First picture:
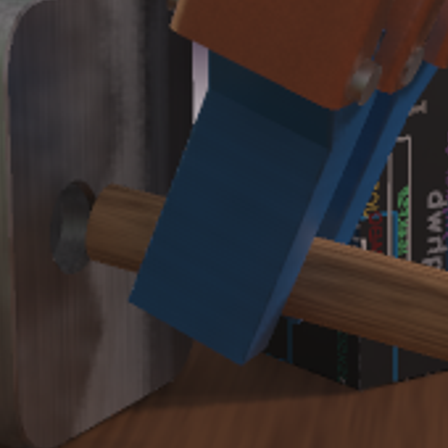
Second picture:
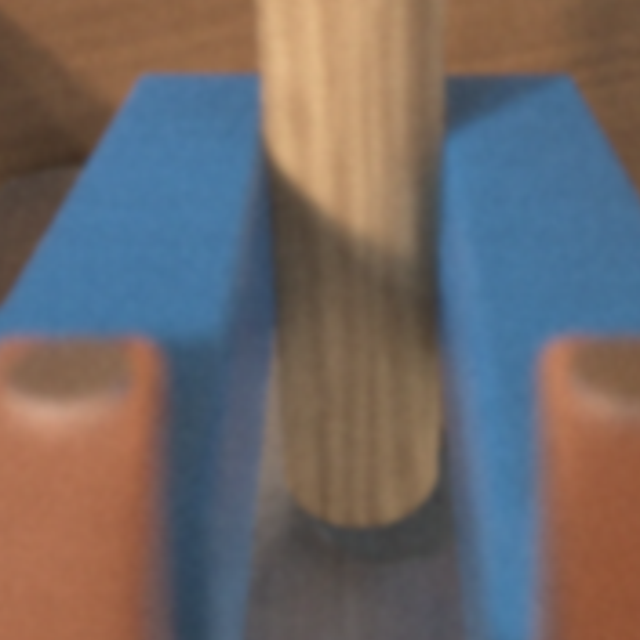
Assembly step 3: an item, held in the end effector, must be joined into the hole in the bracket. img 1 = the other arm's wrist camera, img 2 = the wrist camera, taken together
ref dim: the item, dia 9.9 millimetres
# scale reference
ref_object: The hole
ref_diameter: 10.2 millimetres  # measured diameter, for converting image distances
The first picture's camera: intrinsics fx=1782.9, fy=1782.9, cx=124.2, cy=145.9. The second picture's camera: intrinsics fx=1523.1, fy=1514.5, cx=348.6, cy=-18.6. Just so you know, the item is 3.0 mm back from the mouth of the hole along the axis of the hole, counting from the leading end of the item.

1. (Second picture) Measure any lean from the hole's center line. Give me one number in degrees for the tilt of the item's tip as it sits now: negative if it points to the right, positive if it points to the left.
-6°

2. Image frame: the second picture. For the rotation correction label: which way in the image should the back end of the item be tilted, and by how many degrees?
Right, 6°

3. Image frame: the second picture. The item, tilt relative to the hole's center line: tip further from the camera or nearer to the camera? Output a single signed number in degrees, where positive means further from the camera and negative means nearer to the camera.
-10

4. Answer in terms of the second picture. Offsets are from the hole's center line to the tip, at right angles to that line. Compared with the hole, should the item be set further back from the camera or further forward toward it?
Further back

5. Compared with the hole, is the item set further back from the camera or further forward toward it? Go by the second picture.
Further forward
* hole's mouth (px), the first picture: (75,227)
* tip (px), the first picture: (104,222)
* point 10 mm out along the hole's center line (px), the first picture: (145,234)
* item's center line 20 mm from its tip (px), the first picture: (253,263)
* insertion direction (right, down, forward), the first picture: [-0.87, -0.07, 0.49]
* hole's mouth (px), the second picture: (388,483)
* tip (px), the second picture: (360,464)
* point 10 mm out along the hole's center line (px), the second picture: (401,396)
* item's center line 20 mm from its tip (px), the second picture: (355,223)
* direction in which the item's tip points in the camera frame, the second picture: [0.02, 0.86, 0.51]
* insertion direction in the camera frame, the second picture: [-0.07, 0.76, 0.65]
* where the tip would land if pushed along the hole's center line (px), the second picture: (356,488)
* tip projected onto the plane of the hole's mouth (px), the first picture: (83,220)

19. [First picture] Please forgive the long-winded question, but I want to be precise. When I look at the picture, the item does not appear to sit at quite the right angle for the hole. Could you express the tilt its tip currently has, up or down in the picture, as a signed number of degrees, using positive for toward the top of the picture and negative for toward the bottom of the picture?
+9°

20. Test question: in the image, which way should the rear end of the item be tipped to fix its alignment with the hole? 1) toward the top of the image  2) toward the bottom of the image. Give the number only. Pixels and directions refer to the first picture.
1

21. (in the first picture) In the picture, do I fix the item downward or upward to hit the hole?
Fix it downward in the picture.

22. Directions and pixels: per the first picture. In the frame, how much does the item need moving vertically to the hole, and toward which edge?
1.0 mm, toward the bottom edge
